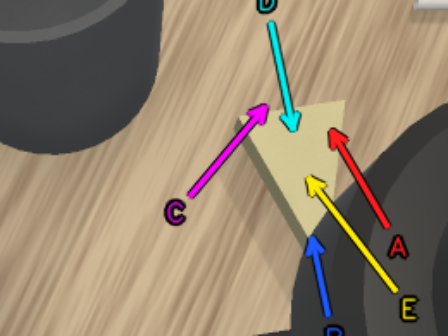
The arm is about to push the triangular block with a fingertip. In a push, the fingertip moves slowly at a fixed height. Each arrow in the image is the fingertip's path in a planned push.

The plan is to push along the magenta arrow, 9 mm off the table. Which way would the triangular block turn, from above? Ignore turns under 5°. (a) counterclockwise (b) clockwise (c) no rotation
b
